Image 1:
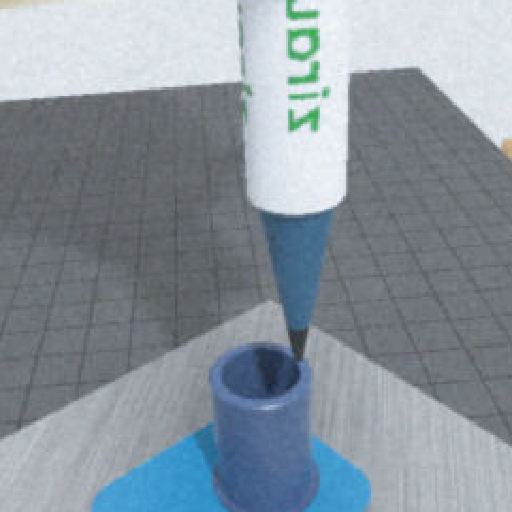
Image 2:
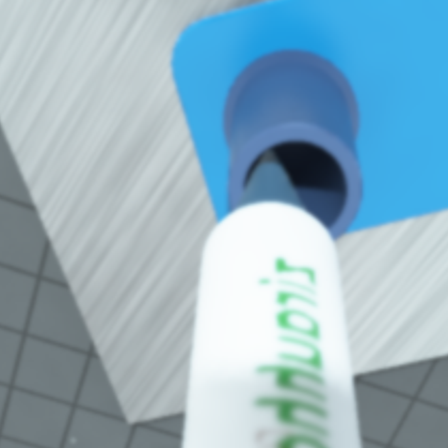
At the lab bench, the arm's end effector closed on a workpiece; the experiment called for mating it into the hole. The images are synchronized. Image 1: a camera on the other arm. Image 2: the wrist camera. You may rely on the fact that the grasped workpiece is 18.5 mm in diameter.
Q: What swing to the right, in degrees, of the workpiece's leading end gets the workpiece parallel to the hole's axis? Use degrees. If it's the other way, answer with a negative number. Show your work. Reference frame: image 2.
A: Leading end at [269, 155]
50 mm back along its center line: [270, 300]
If it were straight, that would be at [270, 300]
The difference has a component of 0.0 px to the left
At about 7.71 px/mm, that's 0.0 / 7.71 = 0.0 mm
Its back end leans asin(0.0 / 50) = 0° that way
Final answer: 0
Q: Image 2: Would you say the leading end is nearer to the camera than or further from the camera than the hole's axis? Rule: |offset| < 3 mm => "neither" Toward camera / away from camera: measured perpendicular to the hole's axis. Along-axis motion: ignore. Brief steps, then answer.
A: Image 2: leading end at [269, 155], hole at [295, 192]
Image 1: leading end at [298, 359], hole at [260, 372]
Let g be the gap along the axis, d the offset away from image 2's camera, and s the offset to the right in image 2
s ≈ -4.3 mm
In image 2 it looks -6.2 mm out along the axis: 0.39 g + 0.92 d + 0.03 s = -6.2
In image 1 it looks 2.6 mm out along the axis: 0.77 g + 0.58 d - 0.29 s = 2.6
Solving: g = 9.9 mm, d = -10.8 mm
Final answer: Nearer
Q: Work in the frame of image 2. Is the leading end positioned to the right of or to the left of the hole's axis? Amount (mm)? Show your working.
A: Leading end at [269, 155], hole at [295, 192]
Gap along the axis ≈ 9.8 mm
Pushed straight in, it lands at [268, 134]
Its miss has a component of 24.2 px to the left
Scale that way ≈ 5.58 px/mm
Offset = 24.2 / 5.58 = 4.3 mm
Final answer: 4.3 mm left
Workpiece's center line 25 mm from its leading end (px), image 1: [297, 263]
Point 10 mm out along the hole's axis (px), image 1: [258, 339]
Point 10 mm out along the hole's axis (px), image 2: [296, 215]
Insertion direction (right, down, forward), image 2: [-0.02, -0.63, 0.78]
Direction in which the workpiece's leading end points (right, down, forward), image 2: [-0.02, -0.63, 0.78]
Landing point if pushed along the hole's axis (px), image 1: [299, 392]
